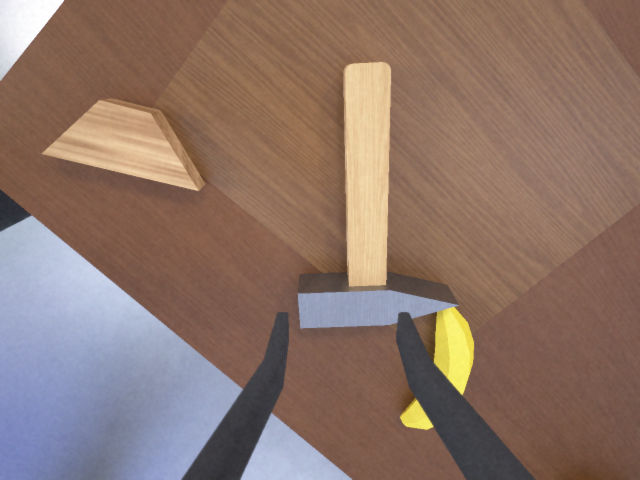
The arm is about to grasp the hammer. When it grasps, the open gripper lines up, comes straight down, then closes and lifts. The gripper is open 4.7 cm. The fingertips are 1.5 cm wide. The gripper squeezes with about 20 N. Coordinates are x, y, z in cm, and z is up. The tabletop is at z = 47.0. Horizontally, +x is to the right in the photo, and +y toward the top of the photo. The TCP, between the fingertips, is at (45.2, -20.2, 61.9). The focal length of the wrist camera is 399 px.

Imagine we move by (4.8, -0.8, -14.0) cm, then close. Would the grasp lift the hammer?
No

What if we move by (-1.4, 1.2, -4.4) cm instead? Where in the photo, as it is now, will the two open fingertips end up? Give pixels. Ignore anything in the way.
(267, 258) and (357, 258)

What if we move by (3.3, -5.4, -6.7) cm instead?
(350, 334) and (423, 334)

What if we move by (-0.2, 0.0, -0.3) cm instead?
(284, 322) and (390, 323)

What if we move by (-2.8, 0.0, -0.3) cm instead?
(225, 322) and (332, 322)
